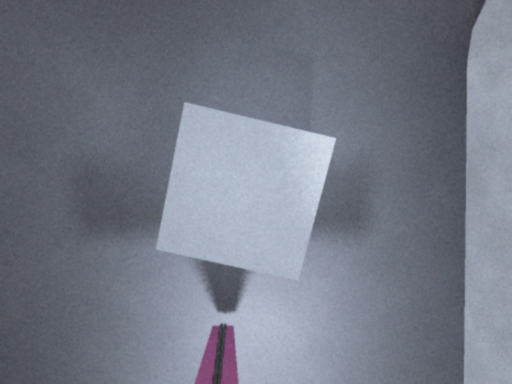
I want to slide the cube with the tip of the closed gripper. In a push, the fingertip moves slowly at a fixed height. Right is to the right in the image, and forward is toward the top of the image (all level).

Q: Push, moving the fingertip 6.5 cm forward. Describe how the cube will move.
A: It slides, and turns clockwise by about 30° (seen from above).

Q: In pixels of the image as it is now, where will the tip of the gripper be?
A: (220, 167)

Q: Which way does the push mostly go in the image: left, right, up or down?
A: up
